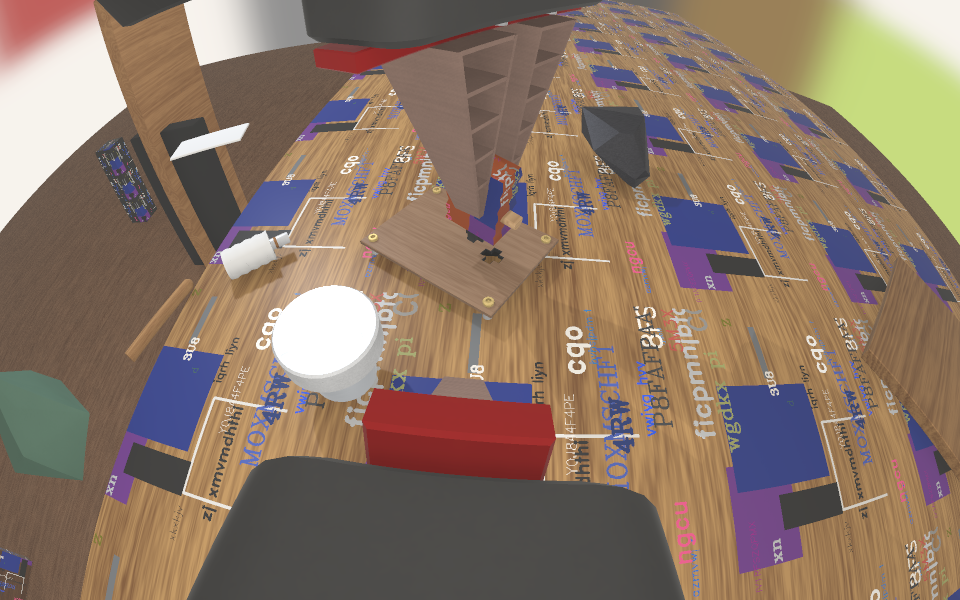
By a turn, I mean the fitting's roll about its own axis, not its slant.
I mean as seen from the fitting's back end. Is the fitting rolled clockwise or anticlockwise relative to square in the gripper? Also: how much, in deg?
anticlockwise, 0.2°
